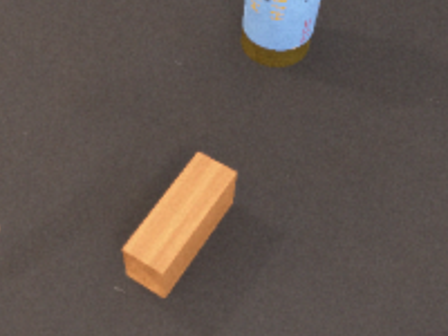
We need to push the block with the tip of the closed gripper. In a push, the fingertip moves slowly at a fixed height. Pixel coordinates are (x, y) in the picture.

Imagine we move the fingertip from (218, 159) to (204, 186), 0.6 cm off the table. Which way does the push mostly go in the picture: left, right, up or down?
down

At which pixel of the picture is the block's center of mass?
(181, 224)

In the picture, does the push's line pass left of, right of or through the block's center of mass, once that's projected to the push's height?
Through it

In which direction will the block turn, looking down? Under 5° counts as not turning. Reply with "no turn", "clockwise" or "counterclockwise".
no turn
